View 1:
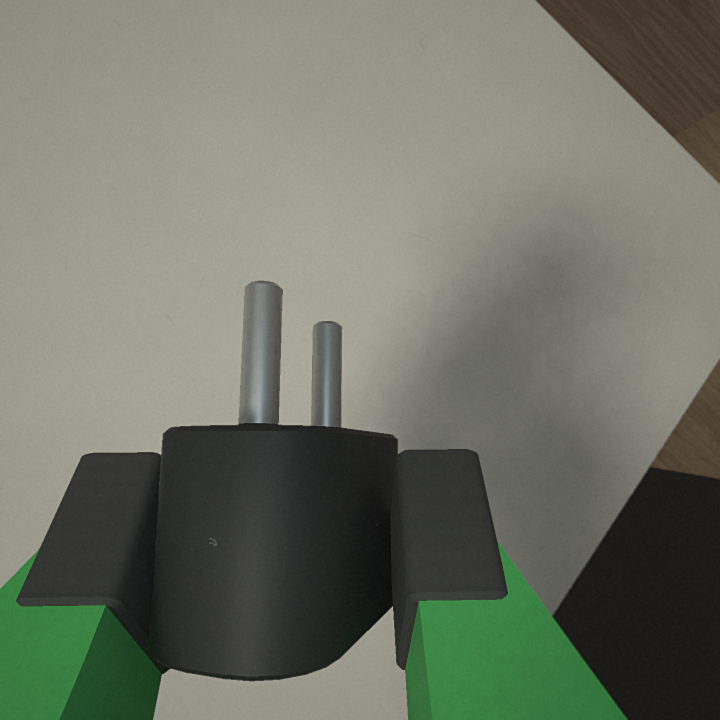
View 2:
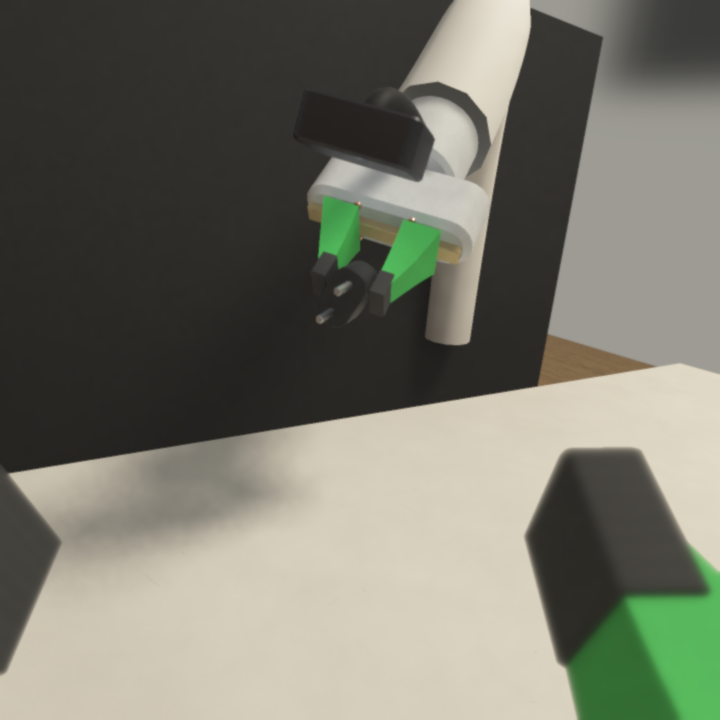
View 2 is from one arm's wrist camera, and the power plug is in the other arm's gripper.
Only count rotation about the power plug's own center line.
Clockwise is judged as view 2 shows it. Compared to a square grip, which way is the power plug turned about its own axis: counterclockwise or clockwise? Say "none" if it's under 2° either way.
Clockwise
